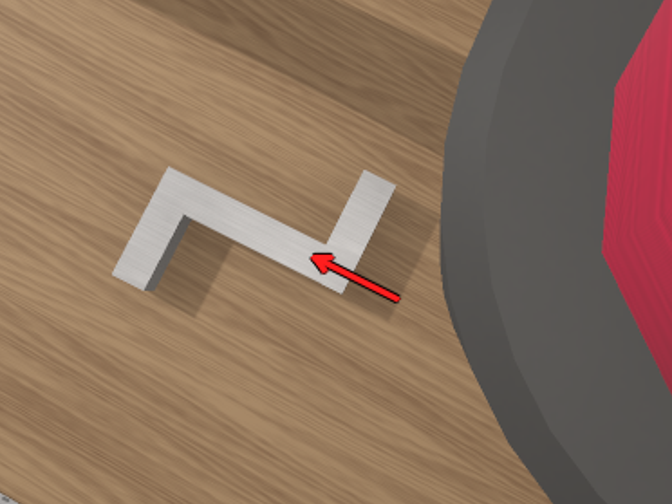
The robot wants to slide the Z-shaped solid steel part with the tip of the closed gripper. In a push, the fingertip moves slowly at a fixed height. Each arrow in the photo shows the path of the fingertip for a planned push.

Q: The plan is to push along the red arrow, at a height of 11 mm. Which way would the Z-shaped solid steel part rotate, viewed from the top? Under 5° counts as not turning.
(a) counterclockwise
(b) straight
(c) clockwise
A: b
